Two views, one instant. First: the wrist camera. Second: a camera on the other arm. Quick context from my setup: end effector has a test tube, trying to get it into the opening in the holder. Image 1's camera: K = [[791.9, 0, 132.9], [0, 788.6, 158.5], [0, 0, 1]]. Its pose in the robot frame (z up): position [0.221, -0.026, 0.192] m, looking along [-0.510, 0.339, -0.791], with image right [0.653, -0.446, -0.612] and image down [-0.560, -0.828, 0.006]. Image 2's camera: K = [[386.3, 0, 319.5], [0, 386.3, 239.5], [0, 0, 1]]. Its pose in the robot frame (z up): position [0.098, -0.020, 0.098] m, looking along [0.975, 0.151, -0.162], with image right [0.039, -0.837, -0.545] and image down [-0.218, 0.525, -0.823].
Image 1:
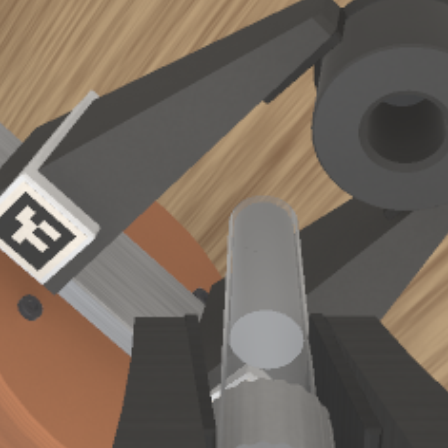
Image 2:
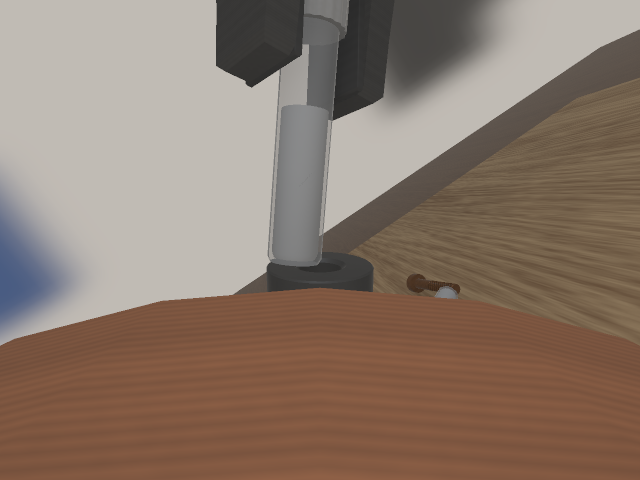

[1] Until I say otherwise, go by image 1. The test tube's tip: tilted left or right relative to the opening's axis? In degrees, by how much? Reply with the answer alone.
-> 8.0 degrees left
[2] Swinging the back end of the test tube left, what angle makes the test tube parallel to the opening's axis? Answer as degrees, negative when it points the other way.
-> 8.0
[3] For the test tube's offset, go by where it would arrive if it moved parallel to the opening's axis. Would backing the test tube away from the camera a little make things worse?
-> Yes
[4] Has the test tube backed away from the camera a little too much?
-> Yes
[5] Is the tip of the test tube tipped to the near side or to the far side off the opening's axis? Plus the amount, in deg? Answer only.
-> 2.3 degrees to the far side
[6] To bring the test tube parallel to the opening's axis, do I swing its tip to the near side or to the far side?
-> Near side
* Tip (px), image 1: [263, 221]
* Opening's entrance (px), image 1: [405, 132]
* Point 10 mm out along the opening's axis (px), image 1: [407, 164]
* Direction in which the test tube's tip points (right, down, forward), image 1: [0.13, -0.43, 0.89]
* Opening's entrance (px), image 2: [320, 264]
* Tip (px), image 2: [294, 262]
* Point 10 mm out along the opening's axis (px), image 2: [320, 225]
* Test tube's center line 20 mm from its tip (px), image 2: [301, 154]
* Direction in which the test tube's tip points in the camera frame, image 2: [-0.08, 0.99, 0.10]
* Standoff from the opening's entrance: 7 mm
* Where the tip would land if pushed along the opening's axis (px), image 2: [294, 297]
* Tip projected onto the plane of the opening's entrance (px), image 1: [269, 198]
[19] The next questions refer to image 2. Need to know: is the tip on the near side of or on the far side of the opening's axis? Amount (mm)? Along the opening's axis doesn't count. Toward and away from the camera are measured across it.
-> 23 mm to the near side
